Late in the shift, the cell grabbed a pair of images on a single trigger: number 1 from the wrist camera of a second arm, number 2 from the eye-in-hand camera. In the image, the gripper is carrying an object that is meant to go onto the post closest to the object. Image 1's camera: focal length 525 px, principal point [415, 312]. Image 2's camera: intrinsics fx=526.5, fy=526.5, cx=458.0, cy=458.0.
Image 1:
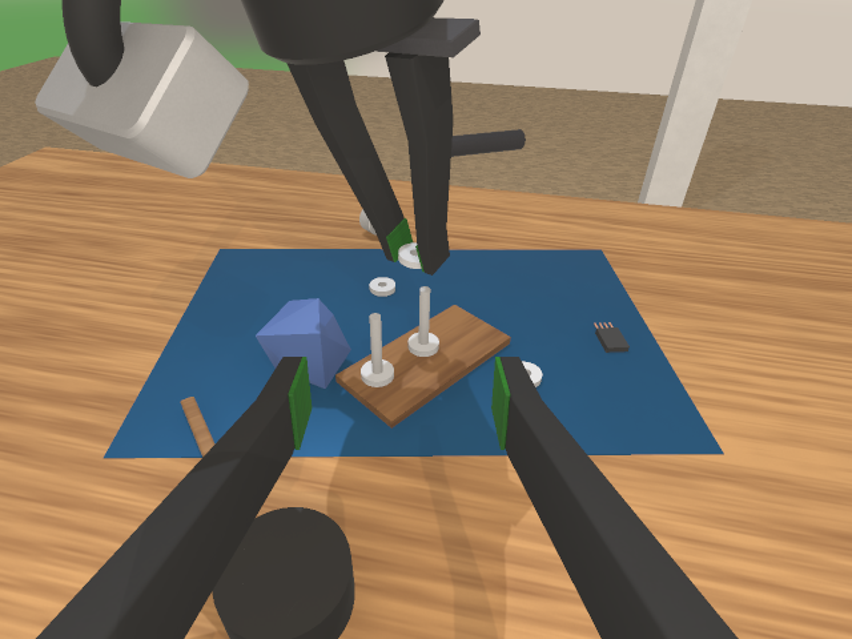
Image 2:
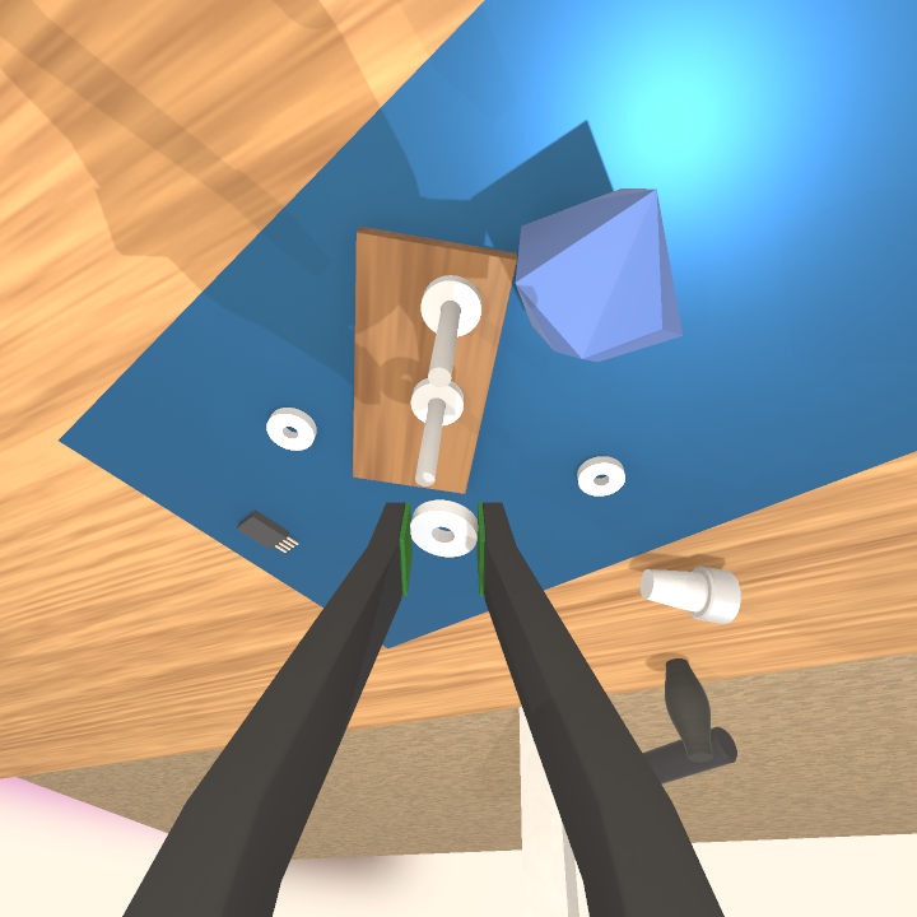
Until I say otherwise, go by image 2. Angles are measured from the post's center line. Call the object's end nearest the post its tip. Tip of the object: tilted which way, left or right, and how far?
5° to the right
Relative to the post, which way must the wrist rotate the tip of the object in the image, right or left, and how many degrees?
Left, 5 degrees
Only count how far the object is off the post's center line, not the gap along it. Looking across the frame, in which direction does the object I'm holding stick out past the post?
To the right.
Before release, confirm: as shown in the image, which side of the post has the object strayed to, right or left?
Right
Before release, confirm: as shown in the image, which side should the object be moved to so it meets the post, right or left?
Left
